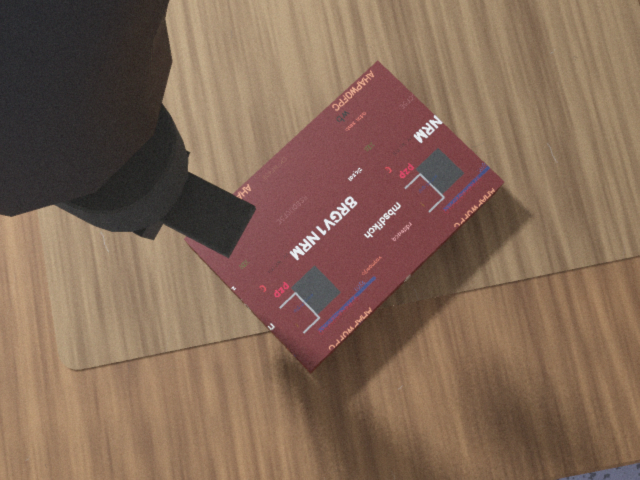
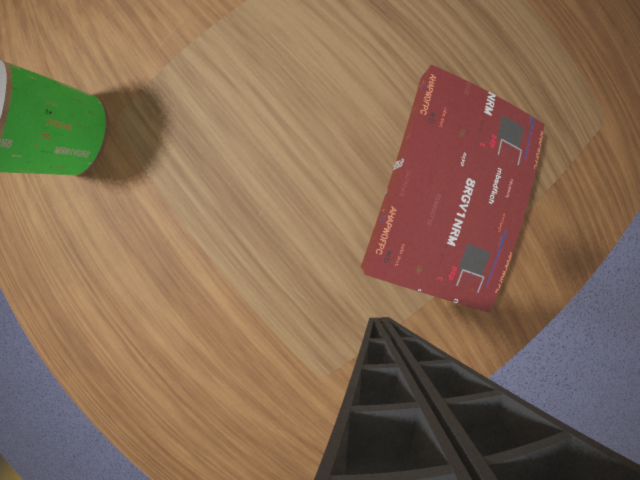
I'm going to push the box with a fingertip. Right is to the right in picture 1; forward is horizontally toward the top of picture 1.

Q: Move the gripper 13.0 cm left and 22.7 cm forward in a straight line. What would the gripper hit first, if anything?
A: The can
